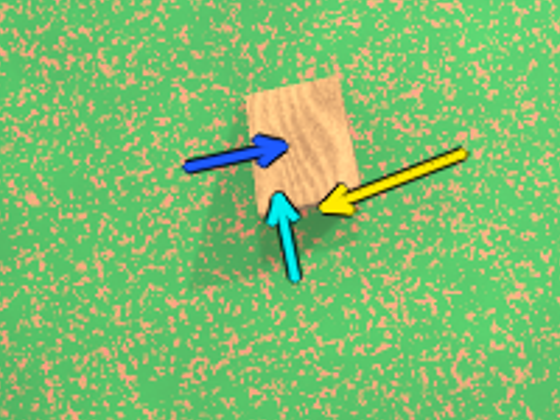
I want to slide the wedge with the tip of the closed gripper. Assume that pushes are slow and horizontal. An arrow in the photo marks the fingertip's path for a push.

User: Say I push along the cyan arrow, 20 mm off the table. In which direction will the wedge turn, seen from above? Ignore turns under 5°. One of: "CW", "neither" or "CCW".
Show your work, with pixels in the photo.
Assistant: The push goes from (295, 277) to (278, 197).
In the photo, it goes mostly up.
The center of mass is at (305, 159). Projected to the push's height, it's at (301, 156).
The push's line passes left of the center of mass.
Pushing up, left of the center of mass, turns it clockwise.
Answer: CW
